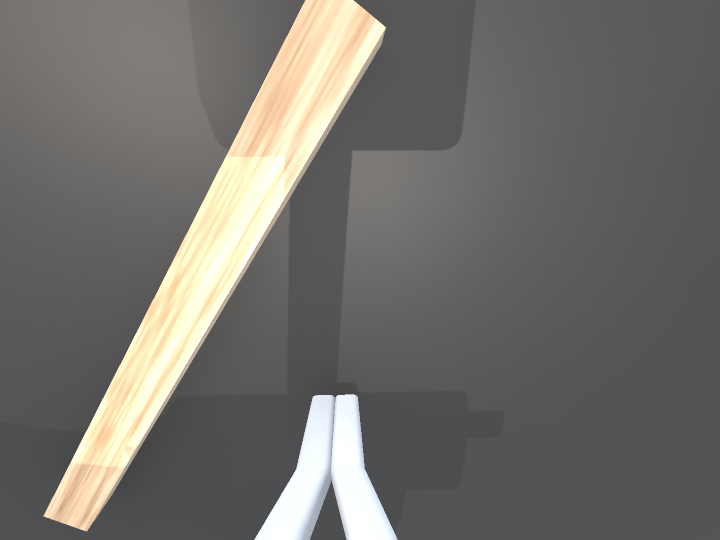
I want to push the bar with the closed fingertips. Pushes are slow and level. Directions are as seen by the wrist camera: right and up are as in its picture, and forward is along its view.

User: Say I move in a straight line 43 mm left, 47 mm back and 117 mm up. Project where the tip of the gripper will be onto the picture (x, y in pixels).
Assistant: [151, 15]

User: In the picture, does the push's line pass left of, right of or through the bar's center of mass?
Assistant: Right of it

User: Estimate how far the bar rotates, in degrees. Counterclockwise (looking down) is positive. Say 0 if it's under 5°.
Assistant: 24

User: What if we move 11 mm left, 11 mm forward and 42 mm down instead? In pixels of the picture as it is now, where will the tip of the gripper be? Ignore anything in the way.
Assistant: [311, 493]
